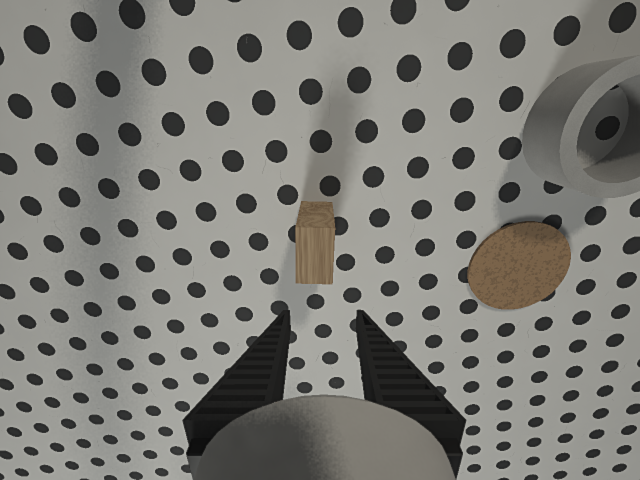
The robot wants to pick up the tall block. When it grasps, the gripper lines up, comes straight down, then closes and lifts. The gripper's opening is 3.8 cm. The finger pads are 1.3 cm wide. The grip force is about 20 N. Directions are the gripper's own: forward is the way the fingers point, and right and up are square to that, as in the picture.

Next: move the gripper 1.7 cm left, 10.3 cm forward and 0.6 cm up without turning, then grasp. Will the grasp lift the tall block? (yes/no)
no
